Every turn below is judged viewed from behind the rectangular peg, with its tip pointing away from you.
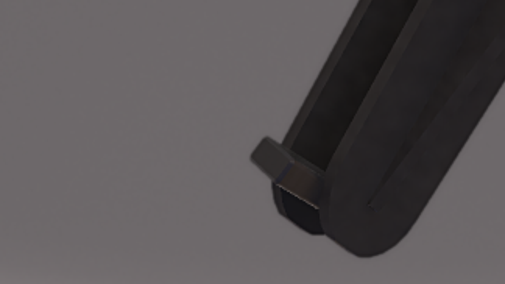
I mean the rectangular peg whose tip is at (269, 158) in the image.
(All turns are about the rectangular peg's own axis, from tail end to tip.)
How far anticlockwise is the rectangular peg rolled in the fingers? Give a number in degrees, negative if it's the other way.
13
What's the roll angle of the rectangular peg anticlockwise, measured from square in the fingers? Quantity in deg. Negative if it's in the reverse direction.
13
